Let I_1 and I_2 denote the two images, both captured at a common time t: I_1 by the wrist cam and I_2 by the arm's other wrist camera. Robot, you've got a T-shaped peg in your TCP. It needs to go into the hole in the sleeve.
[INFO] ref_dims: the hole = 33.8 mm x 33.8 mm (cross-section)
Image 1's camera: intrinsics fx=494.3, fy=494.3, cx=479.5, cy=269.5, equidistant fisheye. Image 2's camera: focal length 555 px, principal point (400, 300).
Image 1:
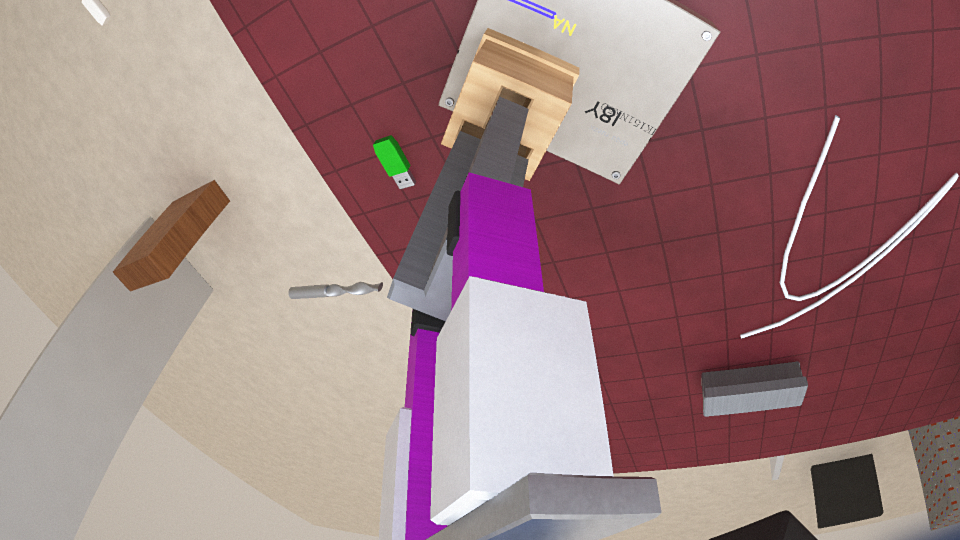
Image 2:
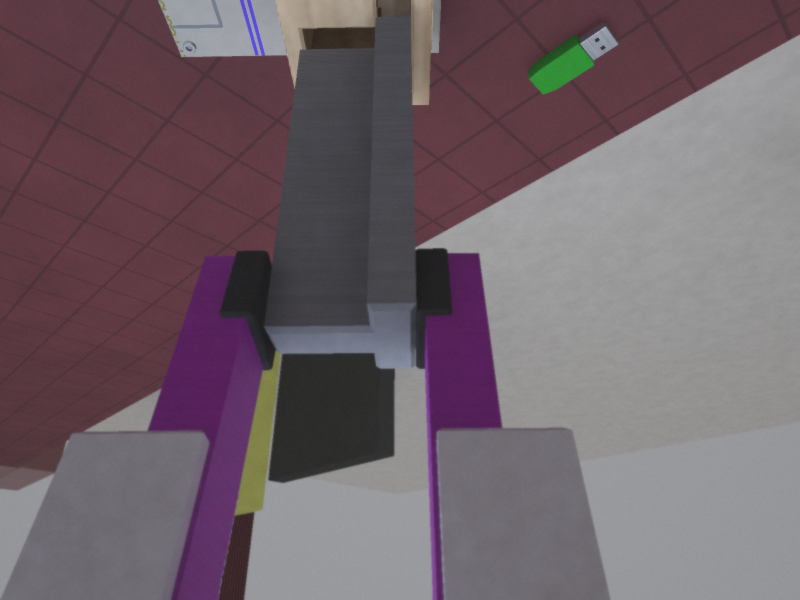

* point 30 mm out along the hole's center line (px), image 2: (354, 116)
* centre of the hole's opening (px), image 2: (358, 49)
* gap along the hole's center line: 7.5 mm
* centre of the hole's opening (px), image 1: (503, 124)
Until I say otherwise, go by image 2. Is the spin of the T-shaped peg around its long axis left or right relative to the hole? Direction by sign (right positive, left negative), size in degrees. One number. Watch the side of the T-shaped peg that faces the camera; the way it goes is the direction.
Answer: 0.0
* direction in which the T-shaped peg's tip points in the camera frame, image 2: [0.00, -0.87, 0.49]
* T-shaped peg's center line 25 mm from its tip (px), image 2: (354, 122)
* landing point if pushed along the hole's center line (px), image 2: (358, 49)
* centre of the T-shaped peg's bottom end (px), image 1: (500, 132)
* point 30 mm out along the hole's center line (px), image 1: (491, 158)
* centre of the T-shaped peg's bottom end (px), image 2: (357, 64)
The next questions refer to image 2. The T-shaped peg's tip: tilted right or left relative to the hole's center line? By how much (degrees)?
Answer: 0.1° left
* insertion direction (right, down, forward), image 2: [0.00, -0.87, 0.49]
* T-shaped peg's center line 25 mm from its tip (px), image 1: (490, 161)
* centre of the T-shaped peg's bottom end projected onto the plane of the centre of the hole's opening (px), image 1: (503, 124)
